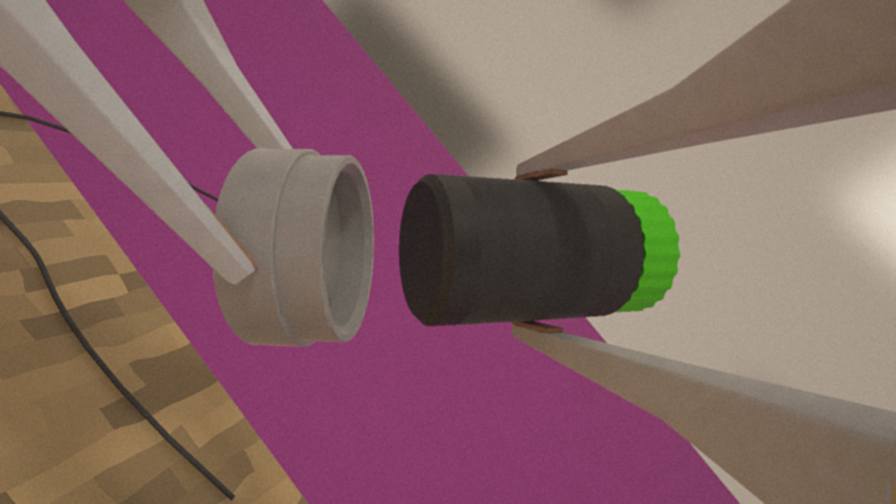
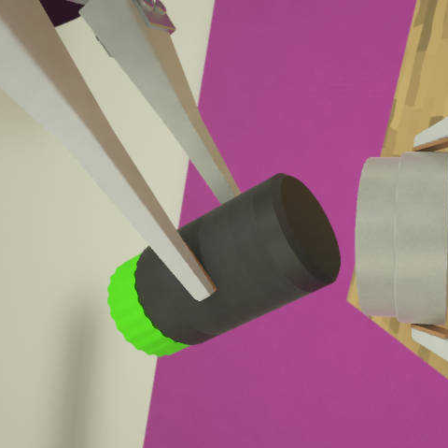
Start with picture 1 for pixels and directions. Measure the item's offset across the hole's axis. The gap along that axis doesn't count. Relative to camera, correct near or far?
Far
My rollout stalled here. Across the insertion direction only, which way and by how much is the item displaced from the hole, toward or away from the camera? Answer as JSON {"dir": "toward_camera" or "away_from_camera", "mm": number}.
{"dir": "toward_camera", "mm": 3}
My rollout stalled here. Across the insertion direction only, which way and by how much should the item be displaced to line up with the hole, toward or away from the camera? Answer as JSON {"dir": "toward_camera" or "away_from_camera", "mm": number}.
{"dir": "away_from_camera", "mm": 3}
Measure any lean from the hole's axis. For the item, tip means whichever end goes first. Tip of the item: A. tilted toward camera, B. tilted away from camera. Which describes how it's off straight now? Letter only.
A
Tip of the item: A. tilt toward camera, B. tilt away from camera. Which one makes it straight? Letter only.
B
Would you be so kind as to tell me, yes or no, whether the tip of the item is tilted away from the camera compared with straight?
No
